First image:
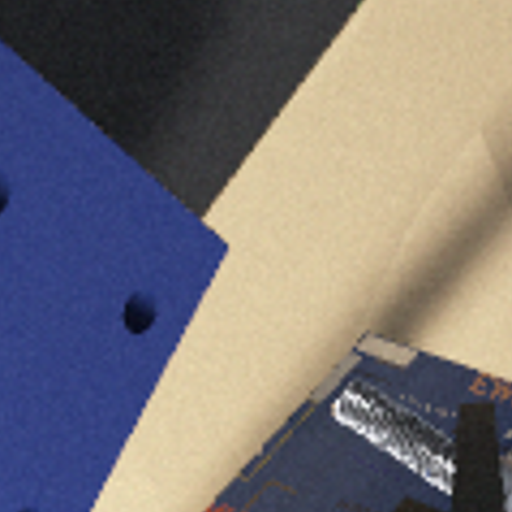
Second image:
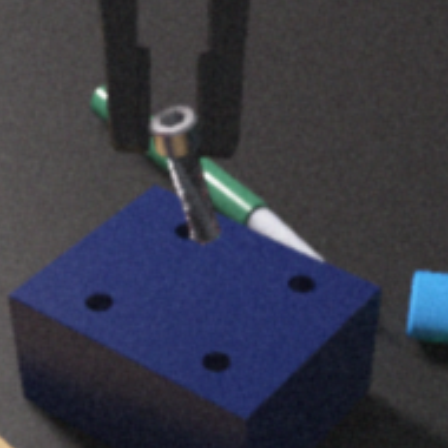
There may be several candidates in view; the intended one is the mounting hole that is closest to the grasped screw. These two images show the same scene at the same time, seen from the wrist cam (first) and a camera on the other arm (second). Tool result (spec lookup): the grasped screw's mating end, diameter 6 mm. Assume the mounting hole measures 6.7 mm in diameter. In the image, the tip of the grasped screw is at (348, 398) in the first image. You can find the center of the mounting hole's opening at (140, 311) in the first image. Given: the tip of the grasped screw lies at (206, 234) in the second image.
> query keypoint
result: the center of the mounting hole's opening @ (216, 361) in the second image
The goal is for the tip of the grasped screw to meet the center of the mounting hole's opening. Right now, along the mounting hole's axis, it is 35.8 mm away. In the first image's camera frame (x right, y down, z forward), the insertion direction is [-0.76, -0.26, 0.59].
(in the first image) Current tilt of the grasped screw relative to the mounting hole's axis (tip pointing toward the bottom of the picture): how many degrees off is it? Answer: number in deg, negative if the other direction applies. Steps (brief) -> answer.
Tip at (348, 398)
10 mm back along its center line: (409, 439)
If it were straight, that would be at (413, 422)
The difference has a component of 16.7 px toward the bottom of the picture
At about 8.31 px/mm, that's 16.7 / 8.31 = 2.0 mm
Its tail end leans asin(2.0 / 10) = 12° that way, so its tip points toward the top of the picture
Final answer: -12
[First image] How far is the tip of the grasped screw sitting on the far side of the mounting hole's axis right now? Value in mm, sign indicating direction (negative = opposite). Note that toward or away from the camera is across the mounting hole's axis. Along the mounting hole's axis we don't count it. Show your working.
The first image: tip at (348, 398), mounting hole at (140, 311)
The second image: tip at (206, 234), mounting hole at (216, 361)
Let g be the gap along the axis, d the offset away from the first image's camera, and s the offset downward in the first image
s ≈ 1.0 mm
In the first image it looks 28.0 mm out along the axis: 0.74 g + 0.68 d = 28.0
In the second image it looks 25.3 mm out along the axis: 0.74 g - 0.61 d + 0.29 s = 25.3
Solving: g = 35.7 mm, d = 2.3 mm
Final answer: 2.3
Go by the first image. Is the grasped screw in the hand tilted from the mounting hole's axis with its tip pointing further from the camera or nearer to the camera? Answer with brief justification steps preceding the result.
If it were straight, the grasped screw would be seen about 56° from end-on
It's seen about 63° from end-on
Its tail end leans 63 - 56 = 7° further from the camera, so its tip points nearer to the camera
Final answer: Nearer
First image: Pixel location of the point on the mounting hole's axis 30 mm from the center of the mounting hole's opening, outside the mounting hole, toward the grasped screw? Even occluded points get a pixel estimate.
(305, 373)
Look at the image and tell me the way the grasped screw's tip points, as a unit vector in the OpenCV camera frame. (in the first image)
[-0.73, -0.47, 0.50]
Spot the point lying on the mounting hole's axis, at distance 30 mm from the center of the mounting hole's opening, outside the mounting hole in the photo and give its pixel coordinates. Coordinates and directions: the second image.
(216, 253)
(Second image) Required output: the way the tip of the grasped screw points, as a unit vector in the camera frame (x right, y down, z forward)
[0.20, 0.64, 0.74]
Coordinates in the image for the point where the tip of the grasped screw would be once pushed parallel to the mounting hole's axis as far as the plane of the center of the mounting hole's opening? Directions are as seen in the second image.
(207, 367)
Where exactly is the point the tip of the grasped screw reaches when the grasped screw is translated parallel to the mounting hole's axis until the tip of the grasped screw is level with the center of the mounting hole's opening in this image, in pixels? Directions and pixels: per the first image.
(148, 321)
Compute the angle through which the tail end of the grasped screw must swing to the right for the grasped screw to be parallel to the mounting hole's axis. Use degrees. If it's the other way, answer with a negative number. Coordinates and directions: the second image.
13
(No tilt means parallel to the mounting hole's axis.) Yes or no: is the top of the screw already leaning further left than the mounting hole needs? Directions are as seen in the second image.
yes
